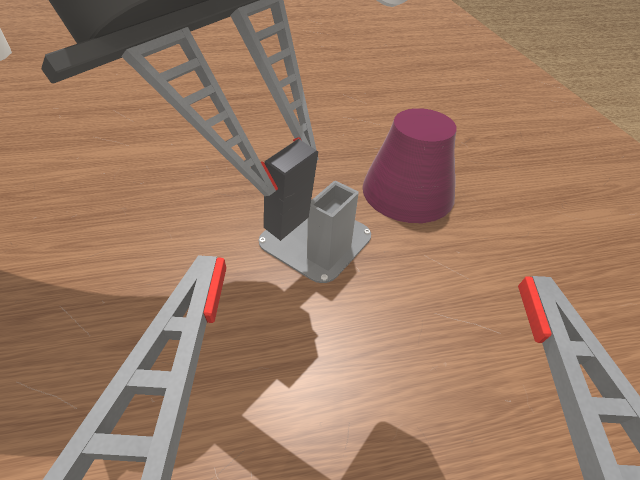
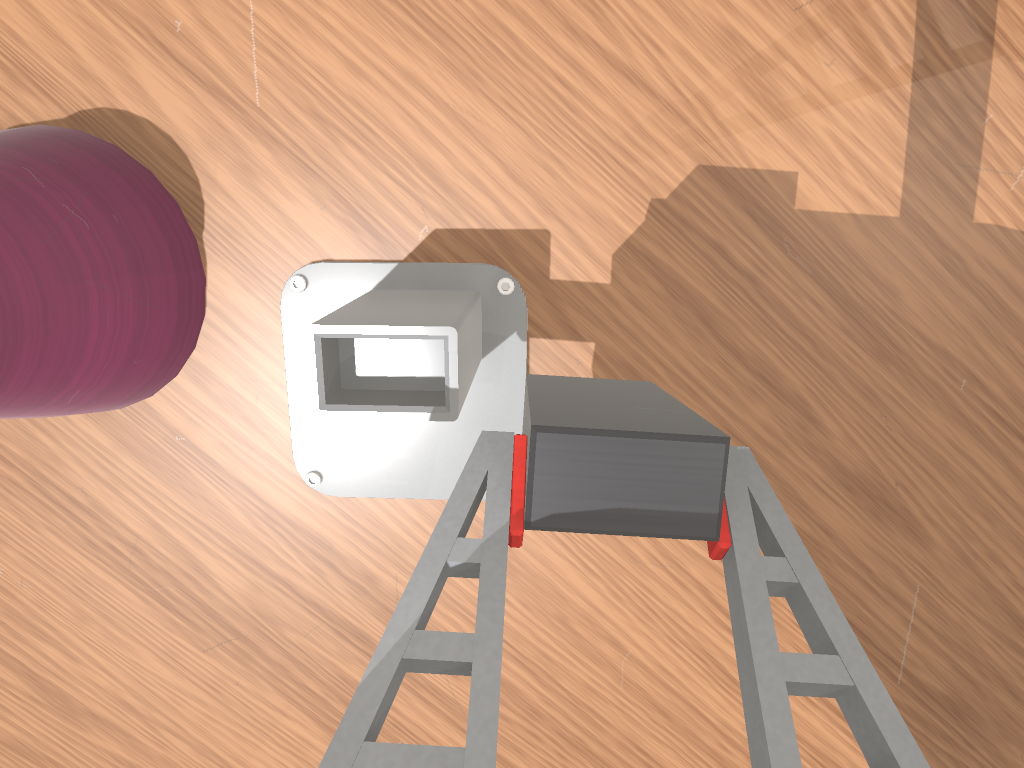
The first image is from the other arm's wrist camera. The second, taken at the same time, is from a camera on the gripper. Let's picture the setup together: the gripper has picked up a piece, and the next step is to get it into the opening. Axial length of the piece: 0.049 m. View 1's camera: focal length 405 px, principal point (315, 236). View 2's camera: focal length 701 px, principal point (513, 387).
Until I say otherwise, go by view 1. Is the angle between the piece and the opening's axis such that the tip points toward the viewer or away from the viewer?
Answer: away

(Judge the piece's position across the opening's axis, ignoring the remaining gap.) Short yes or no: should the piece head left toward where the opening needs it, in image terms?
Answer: No

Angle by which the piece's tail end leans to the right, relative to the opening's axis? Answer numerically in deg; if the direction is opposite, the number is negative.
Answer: 5

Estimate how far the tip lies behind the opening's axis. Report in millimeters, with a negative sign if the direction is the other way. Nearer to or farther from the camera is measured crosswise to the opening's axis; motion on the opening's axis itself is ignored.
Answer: -28.4

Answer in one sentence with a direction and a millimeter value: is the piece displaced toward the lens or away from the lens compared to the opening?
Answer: It is displaced 28.4 mm toward the lens.

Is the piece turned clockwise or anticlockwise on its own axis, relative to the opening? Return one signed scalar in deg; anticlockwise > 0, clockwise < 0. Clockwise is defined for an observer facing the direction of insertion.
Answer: -3

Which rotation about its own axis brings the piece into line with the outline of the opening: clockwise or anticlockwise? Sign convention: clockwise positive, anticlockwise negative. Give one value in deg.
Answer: -3
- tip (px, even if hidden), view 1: (286, 223)
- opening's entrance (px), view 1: (333, 197)
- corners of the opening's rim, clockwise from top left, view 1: (313, 203), (335, 183), (353, 192), (331, 213)
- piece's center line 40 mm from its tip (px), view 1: (290, 170)
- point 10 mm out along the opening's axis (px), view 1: (334, 185)
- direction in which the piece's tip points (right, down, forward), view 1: [-0.11, 0.60, 0.79]
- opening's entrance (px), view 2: (382, 373)
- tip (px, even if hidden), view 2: (585, 410)
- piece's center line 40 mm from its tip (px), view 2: (615, 464)
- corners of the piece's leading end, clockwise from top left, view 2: (529, 377), (646, 384), (641, 443), (525, 436)
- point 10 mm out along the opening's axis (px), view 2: (369, 387)
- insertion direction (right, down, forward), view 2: [0.05, -0.27, 0.96]
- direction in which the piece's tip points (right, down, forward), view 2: [0.01, -0.14, 0.99]
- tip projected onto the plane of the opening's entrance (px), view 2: (584, 402)
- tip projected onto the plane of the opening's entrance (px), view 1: (286, 229)
